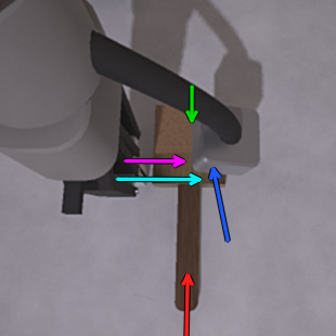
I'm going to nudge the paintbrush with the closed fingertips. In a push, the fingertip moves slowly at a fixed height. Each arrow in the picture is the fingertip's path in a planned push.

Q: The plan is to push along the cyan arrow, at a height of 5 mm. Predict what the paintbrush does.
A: It slides along with almost no turn.
